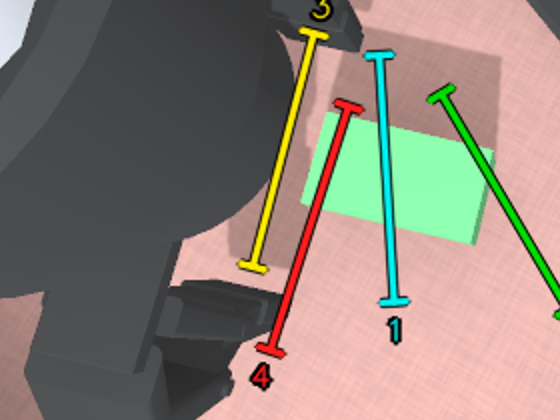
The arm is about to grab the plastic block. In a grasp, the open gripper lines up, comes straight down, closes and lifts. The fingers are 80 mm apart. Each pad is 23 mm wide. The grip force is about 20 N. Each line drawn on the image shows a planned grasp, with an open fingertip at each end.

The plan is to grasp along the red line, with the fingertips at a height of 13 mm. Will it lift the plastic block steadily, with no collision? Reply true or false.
true
